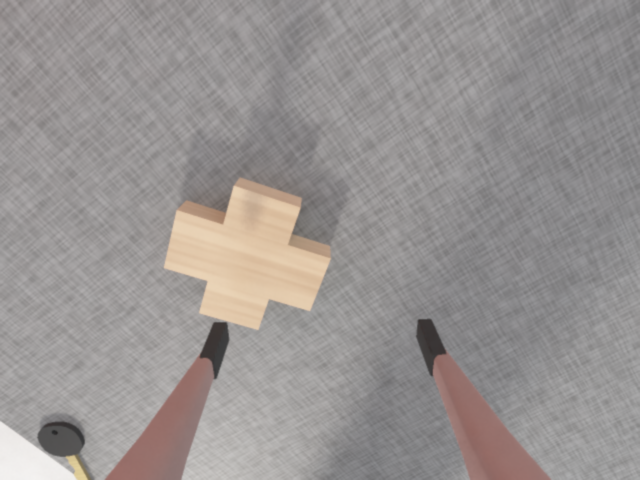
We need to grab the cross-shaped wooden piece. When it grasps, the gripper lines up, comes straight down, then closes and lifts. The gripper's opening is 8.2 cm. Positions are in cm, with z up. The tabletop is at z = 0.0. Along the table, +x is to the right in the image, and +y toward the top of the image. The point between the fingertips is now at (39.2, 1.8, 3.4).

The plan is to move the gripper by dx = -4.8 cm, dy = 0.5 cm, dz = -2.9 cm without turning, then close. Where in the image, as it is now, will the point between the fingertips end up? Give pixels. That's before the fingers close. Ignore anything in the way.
(225, 286)

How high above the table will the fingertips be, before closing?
0.6 cm

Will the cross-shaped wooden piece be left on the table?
Yes.
